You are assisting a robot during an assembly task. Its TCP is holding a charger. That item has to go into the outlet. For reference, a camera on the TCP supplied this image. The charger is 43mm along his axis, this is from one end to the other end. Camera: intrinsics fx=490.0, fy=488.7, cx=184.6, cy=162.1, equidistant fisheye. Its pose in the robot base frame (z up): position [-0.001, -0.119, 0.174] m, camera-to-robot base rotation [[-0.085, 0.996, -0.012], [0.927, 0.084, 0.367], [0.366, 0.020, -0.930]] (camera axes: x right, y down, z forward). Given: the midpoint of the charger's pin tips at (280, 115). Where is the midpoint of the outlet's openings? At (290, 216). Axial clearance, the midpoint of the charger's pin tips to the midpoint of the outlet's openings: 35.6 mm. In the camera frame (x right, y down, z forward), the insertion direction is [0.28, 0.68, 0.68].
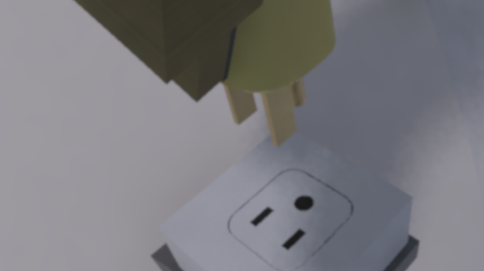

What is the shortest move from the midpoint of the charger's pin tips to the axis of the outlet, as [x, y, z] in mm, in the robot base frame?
[2.2, -2.6, -0.1]
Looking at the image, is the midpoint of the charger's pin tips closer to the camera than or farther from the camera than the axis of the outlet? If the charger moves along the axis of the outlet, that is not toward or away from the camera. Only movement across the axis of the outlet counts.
farther
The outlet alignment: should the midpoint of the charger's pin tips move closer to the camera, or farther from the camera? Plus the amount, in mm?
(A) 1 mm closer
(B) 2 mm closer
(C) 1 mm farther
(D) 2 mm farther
B
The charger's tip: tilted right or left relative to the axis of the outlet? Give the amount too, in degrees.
0 degrees
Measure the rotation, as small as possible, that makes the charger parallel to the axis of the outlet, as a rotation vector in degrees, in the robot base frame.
[0, 0, 0]
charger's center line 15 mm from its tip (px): (268, 63)
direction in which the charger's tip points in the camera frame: [0.29, 0.68, 0.67]
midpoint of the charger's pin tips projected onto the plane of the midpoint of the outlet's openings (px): (298, 208)
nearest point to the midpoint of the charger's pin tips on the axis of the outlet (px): (270, 123)
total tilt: 0 degrees
